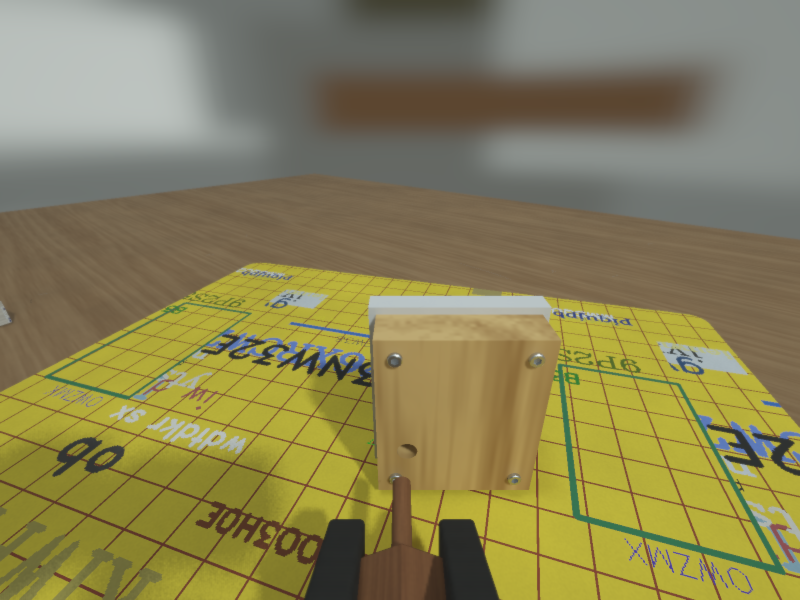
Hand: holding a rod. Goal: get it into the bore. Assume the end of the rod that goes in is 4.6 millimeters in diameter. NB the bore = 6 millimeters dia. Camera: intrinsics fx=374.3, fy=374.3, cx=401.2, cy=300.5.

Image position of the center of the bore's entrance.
x=407, y=451
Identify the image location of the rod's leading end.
x=401, y=482
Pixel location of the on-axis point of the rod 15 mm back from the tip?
x=401, y=542
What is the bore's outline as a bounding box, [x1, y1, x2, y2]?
[396, 444, 417, 458]
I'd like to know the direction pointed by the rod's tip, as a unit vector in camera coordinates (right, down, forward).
[0.00, -0.45, 0.89]
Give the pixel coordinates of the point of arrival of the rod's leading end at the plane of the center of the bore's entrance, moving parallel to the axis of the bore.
x=401, y=441
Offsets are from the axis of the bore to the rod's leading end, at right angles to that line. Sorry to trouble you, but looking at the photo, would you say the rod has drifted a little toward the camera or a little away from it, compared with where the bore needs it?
toward
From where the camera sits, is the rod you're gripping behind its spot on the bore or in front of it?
In front
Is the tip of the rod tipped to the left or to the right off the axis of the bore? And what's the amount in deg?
0 degrees
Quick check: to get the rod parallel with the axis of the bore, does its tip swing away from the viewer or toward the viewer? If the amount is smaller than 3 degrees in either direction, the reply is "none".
none
